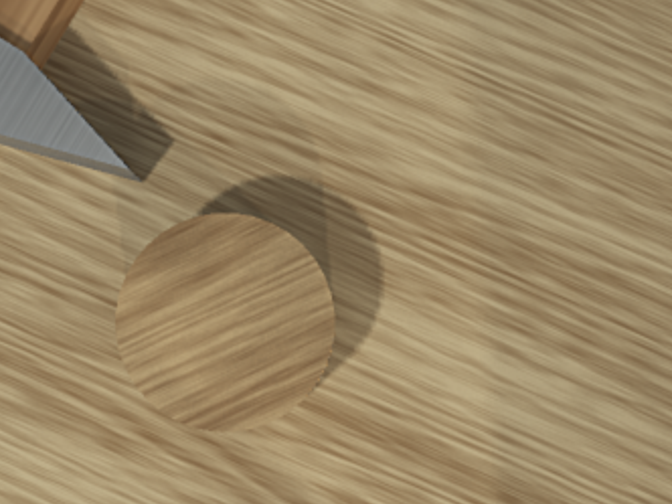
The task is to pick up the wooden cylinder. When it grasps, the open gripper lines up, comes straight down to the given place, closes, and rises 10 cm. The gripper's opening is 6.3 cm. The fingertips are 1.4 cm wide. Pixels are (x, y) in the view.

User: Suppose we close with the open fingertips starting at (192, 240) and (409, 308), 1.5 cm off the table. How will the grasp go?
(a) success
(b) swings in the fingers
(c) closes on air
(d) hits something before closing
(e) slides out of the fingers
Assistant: d
